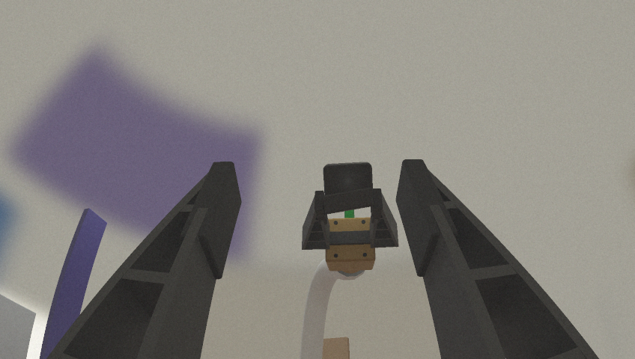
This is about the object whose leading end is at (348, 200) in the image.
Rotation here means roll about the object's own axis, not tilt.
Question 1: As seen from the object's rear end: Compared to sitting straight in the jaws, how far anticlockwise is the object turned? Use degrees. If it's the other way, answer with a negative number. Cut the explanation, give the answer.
-8
